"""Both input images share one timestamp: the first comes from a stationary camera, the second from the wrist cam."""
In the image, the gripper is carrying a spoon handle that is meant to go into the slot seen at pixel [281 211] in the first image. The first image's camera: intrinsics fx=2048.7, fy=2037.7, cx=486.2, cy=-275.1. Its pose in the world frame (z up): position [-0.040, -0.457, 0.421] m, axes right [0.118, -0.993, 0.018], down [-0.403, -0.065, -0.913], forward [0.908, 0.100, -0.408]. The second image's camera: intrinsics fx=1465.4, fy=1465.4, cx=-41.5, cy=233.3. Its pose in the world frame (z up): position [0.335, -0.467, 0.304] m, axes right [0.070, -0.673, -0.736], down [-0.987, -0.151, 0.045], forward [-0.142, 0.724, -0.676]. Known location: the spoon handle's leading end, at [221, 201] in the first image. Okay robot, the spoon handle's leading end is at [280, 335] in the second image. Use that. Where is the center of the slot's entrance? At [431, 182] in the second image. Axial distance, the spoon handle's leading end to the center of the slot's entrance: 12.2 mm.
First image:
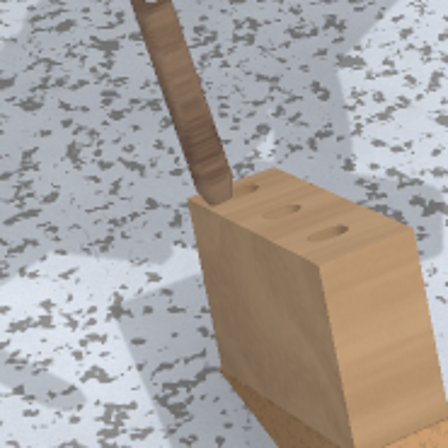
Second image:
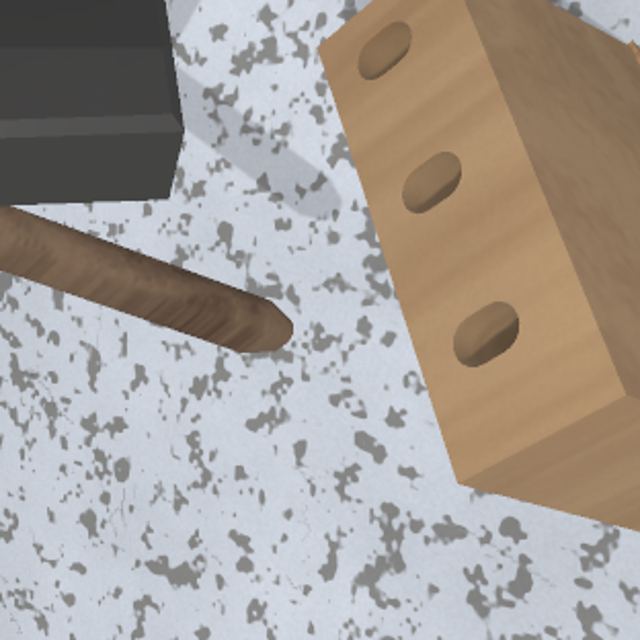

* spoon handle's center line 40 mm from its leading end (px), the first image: [158, 22]
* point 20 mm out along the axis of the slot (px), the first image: [264, 125]
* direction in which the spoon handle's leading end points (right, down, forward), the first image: [0.32, 0.95, 0.05]
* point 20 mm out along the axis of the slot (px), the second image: [318, 135]
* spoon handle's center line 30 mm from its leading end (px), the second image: [72, 261]
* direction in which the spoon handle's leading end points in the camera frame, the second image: [0.88, 0.31, 0.37]
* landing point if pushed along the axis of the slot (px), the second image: [349, 357]
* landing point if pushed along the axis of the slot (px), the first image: [232, 256]
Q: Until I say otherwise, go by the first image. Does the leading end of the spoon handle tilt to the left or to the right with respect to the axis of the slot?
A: right
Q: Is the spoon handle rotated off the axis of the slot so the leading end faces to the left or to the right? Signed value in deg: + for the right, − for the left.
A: +8
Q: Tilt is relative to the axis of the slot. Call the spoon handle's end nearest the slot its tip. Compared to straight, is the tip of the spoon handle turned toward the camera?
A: Yes
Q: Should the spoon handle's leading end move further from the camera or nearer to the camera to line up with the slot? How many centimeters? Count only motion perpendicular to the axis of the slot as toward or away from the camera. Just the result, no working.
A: further, 2.08 cm
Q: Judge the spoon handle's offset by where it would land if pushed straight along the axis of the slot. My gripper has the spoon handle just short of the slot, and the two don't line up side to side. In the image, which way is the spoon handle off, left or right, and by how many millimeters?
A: Left, 12.2 mm
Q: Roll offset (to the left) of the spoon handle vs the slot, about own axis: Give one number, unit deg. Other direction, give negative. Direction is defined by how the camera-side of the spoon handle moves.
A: +1
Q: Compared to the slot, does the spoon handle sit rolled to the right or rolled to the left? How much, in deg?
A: left, 1°
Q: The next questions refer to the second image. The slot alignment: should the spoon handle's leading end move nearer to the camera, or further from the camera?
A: nearer
